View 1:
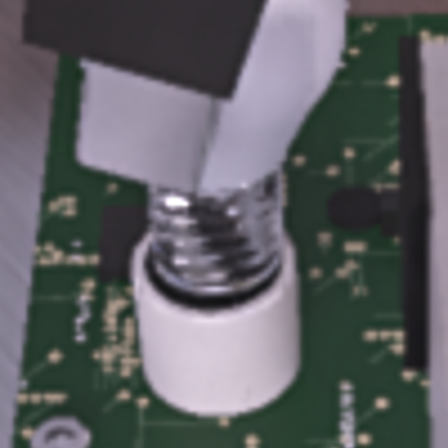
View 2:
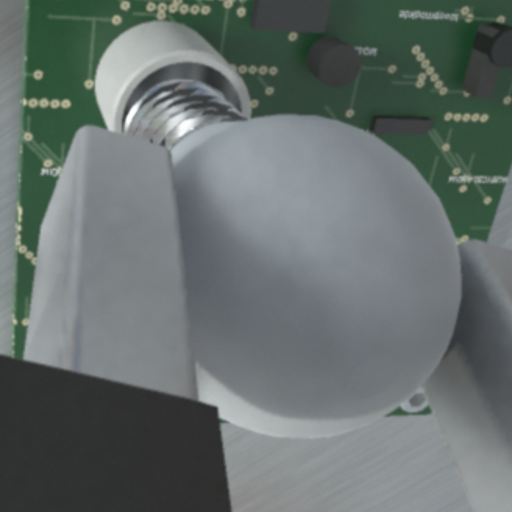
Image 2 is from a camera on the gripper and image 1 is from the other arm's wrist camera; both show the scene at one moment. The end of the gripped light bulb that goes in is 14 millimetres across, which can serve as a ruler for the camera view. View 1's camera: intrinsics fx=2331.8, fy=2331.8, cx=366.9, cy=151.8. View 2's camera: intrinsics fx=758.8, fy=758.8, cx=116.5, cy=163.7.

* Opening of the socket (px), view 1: [213, 260]
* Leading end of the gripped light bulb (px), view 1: [217, 256]
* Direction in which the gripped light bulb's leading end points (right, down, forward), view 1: [-0.01, 0.80, 0.60]
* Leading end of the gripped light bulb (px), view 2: [175, 130]
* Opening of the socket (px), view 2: [182, 121]
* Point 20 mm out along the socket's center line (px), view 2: [229, 193]
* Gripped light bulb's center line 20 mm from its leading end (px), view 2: [241, 212]
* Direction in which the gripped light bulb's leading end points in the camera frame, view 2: [-0.25, -0.43, 0.87]
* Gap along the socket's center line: 1.7 mm
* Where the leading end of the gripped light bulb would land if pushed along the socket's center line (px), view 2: [172, 125]
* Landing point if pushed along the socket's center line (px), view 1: [218, 267]
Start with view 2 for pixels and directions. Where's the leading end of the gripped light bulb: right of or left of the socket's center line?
Left
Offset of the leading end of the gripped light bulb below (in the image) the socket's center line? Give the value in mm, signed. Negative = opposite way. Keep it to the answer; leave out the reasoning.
0.5
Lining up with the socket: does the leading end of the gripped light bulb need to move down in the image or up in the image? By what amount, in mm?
0.5 mm up
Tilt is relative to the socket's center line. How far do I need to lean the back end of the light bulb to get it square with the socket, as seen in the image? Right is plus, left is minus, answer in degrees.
-6°
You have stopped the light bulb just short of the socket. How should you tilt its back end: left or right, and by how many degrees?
Left, 6°
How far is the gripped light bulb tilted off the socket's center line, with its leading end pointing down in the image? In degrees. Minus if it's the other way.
-2
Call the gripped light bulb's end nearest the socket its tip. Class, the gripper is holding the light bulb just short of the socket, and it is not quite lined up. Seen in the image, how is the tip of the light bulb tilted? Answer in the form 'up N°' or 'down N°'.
up 2°
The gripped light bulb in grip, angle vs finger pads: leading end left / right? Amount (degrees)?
11° left
